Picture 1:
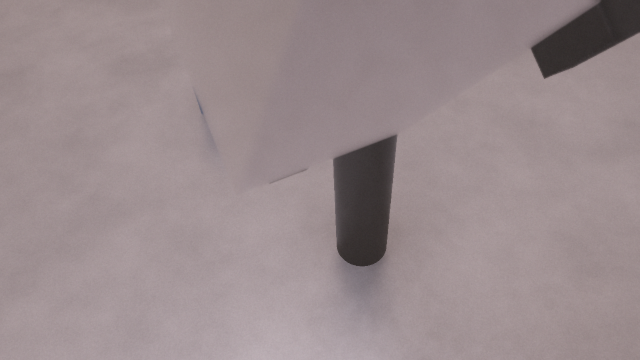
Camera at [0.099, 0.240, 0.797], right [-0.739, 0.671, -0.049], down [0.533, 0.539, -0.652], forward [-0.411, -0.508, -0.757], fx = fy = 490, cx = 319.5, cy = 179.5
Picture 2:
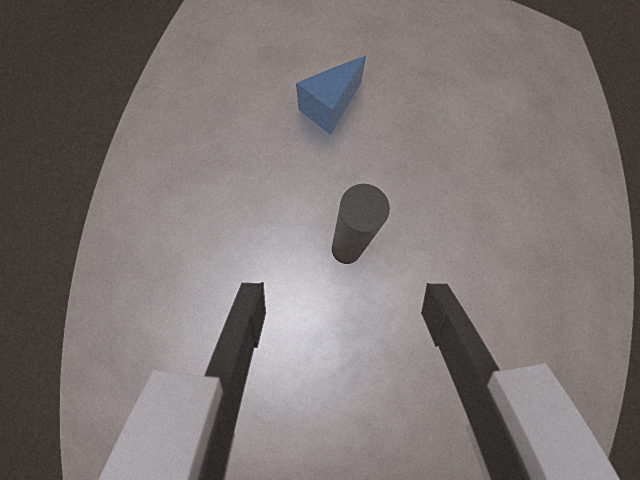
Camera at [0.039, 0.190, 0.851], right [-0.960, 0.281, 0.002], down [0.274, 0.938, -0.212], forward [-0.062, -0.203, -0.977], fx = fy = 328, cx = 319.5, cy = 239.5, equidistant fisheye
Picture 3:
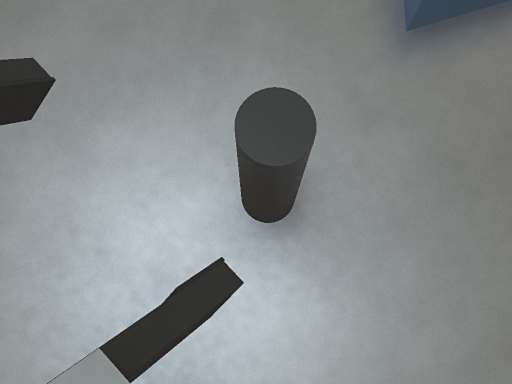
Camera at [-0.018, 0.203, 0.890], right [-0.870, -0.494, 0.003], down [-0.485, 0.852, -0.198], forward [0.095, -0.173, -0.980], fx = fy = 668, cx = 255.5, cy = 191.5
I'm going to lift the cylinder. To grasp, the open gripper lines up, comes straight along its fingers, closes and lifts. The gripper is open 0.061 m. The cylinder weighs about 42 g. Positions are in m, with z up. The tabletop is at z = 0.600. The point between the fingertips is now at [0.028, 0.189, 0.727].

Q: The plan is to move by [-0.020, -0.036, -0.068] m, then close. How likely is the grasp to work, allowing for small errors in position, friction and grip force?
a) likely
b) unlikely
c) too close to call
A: a

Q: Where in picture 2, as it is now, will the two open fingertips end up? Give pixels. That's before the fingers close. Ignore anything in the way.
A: [300, 235] and [400, 236]

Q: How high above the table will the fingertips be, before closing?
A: 0.059 m
